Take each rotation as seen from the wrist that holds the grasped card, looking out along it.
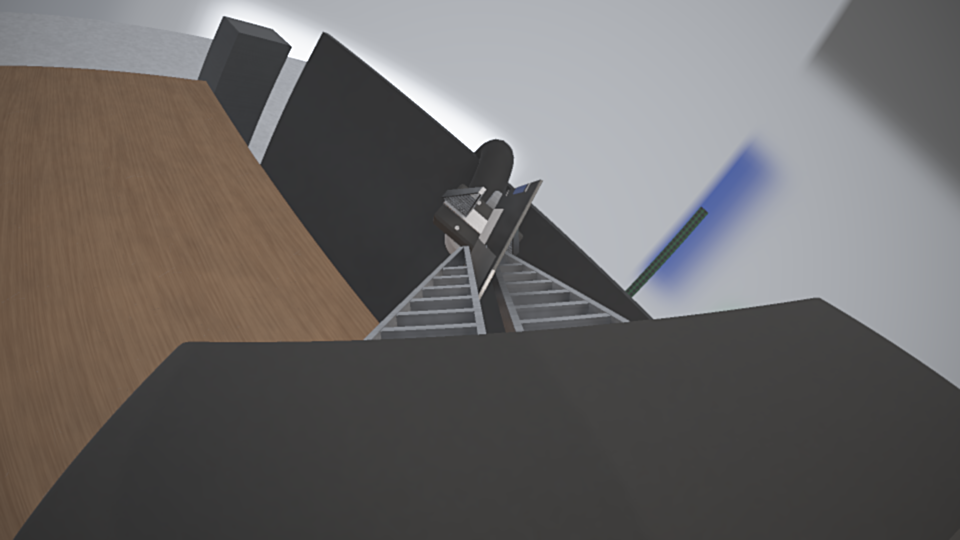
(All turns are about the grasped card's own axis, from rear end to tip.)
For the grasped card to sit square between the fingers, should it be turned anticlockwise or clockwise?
anticlockwise
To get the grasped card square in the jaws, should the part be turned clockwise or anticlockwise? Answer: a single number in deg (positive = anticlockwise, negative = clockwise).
31
